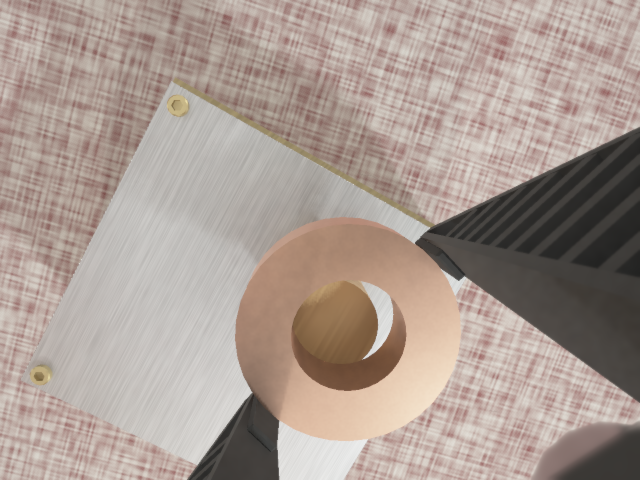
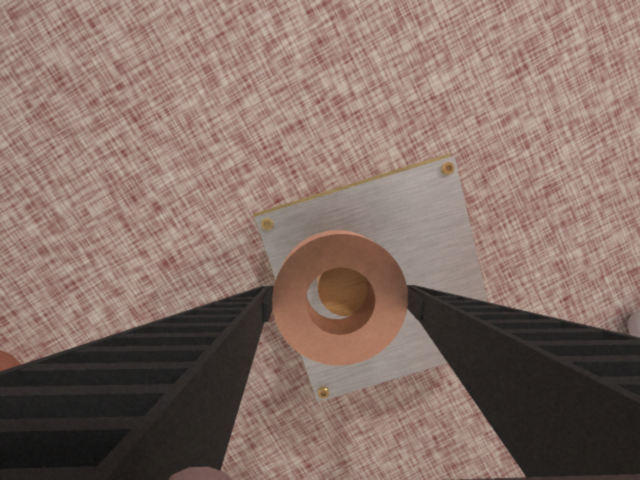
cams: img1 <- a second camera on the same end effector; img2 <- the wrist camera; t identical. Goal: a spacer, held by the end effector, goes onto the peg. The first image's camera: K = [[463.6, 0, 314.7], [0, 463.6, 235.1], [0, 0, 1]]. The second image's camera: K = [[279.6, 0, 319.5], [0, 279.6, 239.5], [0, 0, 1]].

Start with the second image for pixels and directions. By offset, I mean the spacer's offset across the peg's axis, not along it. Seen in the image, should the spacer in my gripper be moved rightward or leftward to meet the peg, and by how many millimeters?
Rightward, 4 mm
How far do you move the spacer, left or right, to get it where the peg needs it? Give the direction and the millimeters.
4 mm right
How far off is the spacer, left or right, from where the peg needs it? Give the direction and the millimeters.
4 mm left
